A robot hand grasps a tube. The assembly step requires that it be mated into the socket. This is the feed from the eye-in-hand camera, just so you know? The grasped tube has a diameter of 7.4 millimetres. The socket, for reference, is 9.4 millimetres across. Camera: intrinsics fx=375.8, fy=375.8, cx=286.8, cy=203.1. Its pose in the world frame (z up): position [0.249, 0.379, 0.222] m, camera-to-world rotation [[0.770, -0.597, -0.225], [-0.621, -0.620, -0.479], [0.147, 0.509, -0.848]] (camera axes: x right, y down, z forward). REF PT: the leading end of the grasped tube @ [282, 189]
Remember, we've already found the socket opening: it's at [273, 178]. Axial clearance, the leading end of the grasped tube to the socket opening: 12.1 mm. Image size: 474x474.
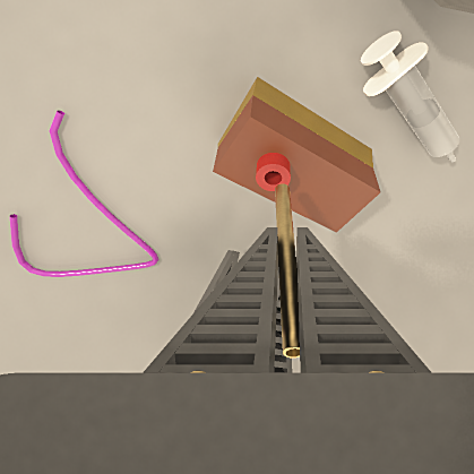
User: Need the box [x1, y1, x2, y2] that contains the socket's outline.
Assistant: [264, 171, 282, 185]
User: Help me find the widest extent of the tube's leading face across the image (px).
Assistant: 15
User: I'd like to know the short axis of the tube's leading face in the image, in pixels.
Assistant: 11
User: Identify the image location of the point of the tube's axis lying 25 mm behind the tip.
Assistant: [284, 224]
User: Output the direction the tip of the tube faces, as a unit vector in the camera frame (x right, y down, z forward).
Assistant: [-0.06, -0.65, 0.76]
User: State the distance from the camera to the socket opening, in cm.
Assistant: 19.9 cm
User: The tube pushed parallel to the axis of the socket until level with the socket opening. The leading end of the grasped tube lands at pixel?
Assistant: [282, 174]
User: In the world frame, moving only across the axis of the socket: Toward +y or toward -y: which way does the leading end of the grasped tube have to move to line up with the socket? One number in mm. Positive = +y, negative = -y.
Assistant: 1
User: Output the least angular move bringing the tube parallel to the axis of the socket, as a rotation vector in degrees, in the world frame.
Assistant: [0, -2, 0]
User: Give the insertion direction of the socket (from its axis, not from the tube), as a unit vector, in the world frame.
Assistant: [0.22, 0.07, -0.97]
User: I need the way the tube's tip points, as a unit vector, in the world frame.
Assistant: [0.18, 0.08, -0.98]
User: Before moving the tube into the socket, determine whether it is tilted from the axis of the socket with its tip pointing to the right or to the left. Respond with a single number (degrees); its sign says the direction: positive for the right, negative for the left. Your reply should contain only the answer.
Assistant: -2
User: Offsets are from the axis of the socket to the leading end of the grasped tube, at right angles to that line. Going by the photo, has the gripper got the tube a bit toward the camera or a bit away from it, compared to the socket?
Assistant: A bit toward the camera, 2 mm.
